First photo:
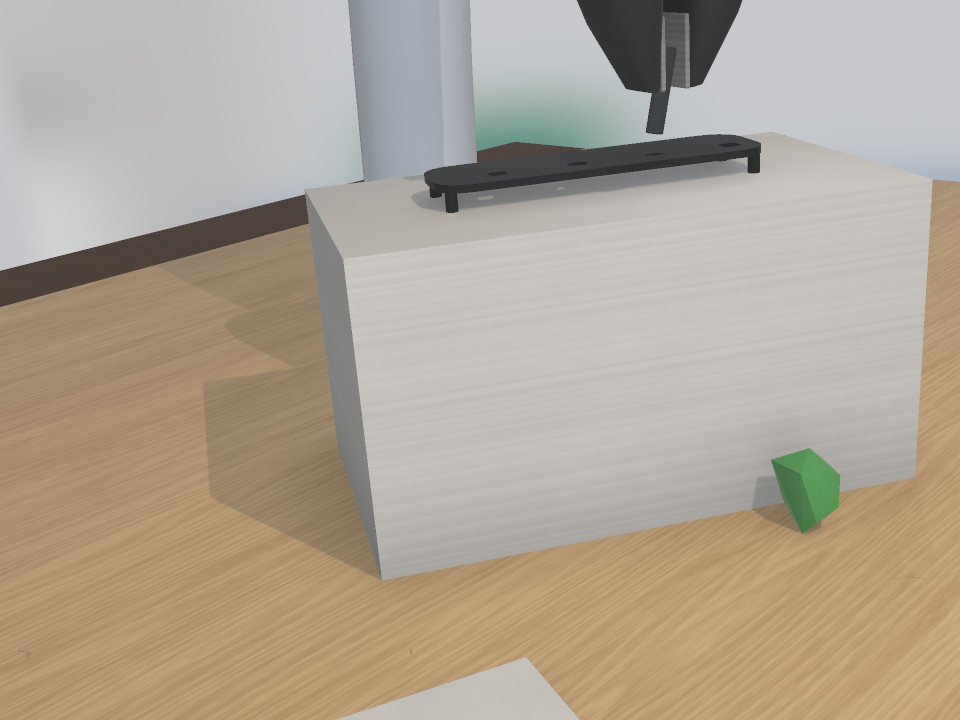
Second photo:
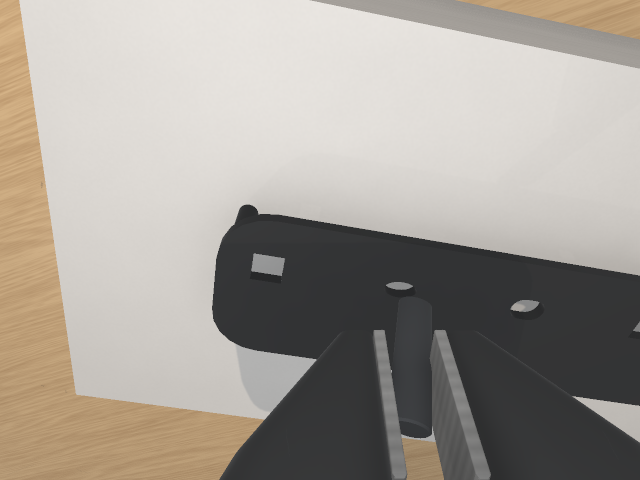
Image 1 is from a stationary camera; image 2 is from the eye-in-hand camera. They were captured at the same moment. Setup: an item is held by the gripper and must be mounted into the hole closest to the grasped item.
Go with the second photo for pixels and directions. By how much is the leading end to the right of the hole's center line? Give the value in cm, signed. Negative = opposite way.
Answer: 0.27

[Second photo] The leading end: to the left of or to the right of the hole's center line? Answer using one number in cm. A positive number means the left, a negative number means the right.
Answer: -0.27
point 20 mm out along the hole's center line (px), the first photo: (653, 105)
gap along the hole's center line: 0.91 cm
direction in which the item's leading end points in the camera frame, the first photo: [-0.12, 0.95, 0.30]
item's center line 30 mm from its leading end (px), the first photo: (666, 58)
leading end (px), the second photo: (415, 303)

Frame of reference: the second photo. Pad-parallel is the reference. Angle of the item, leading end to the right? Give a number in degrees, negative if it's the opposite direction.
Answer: 11
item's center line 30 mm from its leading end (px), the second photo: (410, 408)

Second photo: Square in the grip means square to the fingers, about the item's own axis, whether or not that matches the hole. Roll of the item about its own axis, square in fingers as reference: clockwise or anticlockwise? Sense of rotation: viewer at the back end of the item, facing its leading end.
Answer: clockwise
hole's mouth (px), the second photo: (400, 289)
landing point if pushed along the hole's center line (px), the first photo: (654, 155)
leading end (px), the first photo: (654, 133)
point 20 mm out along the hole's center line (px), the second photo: (413, 348)

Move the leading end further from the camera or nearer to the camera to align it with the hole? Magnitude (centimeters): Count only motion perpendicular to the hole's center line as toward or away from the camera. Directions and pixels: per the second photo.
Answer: further, 0.25 cm

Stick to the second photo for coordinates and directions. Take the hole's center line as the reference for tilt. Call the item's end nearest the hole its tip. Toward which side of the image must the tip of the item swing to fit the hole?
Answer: Left

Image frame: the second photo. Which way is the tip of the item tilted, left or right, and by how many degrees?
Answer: Right, 10 degrees
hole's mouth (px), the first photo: (654, 154)
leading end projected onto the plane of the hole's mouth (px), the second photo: (409, 279)

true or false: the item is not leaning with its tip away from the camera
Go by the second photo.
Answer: false

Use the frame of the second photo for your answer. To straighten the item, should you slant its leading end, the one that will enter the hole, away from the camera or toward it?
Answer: toward
